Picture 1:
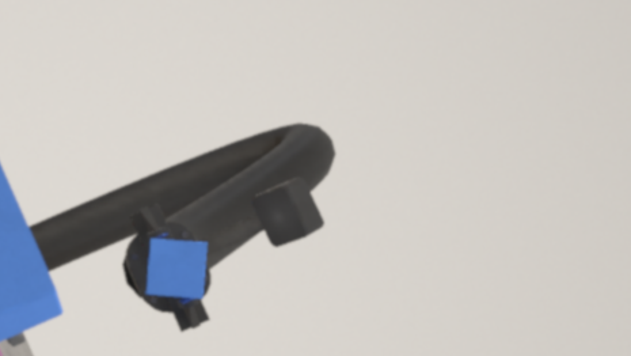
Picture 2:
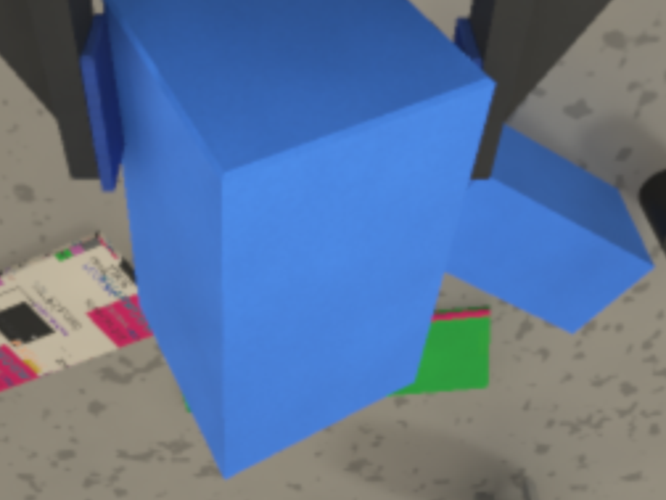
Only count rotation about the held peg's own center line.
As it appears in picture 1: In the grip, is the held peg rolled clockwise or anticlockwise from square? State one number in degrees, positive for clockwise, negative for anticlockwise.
28
